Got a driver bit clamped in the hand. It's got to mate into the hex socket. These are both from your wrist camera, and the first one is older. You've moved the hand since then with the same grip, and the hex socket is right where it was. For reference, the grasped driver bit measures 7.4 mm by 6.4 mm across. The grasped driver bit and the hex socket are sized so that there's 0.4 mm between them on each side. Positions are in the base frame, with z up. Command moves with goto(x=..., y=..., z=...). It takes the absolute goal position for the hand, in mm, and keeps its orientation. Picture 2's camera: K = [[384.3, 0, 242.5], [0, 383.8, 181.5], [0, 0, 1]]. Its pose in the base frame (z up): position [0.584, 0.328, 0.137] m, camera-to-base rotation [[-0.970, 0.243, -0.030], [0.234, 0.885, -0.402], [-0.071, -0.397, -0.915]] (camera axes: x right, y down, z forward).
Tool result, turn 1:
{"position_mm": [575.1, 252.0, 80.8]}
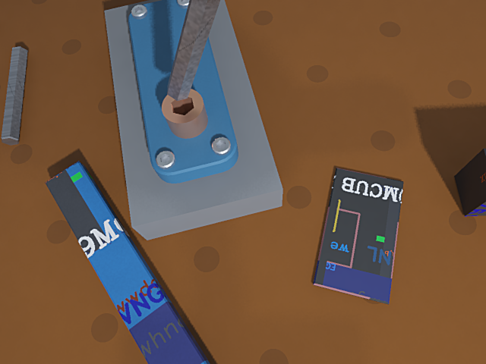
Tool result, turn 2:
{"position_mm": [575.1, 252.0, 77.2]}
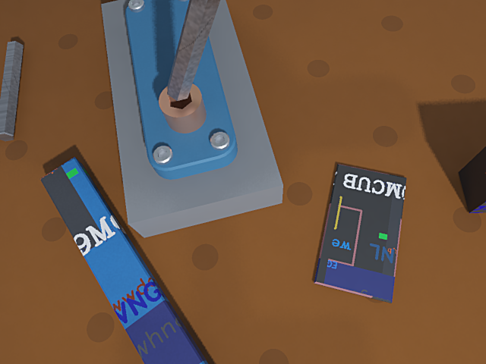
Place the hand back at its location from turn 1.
goto(x=575.1, y=252.0, z=80.8)
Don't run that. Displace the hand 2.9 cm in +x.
goto(x=604.1, y=252.0, z=77.2)
